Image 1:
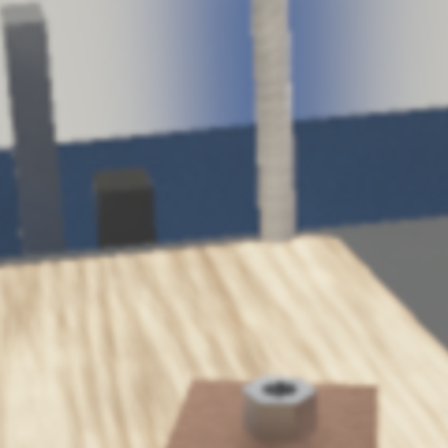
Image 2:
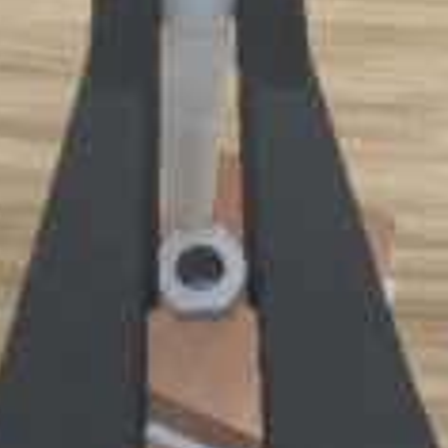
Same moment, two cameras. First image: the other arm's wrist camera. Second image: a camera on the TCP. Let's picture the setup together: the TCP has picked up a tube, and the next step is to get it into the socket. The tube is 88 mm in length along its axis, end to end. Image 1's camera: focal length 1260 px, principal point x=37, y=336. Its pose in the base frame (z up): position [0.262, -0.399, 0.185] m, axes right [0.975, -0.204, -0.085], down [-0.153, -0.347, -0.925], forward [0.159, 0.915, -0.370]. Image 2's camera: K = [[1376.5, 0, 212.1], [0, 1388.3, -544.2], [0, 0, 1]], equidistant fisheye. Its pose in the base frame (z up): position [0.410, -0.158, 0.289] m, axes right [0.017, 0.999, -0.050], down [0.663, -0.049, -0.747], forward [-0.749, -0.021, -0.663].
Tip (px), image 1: x=278, y=239
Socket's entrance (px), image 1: x=279, y=389
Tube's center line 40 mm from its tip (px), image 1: x=270, y=37
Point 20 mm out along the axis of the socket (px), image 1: x=278, y=300
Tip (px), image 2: x=186, y=209
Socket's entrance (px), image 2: x=200, y=268
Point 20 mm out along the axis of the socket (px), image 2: x=191, y=233
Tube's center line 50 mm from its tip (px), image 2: x=194, y=69
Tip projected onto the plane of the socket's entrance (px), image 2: x=200, y=270
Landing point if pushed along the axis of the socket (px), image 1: x=280, y=388

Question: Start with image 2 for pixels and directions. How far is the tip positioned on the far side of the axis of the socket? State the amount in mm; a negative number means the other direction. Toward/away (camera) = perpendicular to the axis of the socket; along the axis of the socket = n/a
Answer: -0.4

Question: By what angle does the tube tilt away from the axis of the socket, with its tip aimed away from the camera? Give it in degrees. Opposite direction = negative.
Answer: 1

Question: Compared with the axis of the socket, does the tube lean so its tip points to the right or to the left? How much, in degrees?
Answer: Left, 5°

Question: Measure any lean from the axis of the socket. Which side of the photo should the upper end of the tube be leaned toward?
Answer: The left.
